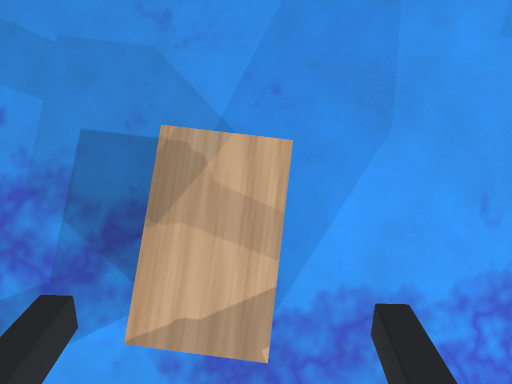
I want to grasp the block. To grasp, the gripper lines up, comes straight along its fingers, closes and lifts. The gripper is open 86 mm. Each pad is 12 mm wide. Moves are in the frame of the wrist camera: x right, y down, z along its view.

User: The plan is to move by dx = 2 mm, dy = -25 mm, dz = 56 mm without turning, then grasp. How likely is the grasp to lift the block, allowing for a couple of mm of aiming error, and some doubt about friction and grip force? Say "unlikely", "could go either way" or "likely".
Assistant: likely

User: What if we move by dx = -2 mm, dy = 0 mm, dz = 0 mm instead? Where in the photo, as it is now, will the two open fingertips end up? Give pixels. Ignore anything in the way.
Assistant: (69, 312) and (366, 320)

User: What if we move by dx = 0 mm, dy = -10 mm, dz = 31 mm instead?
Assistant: (112, 262) and (349, 268)
